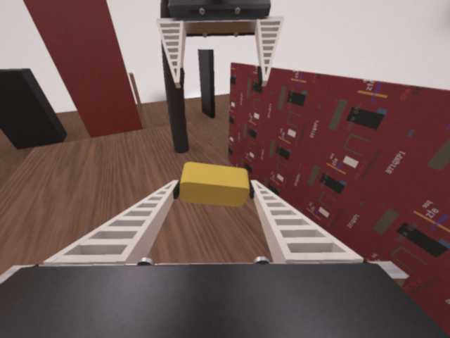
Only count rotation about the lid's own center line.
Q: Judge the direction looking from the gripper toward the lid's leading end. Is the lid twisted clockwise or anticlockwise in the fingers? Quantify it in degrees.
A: clockwise, 10°

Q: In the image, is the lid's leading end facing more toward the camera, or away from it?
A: away
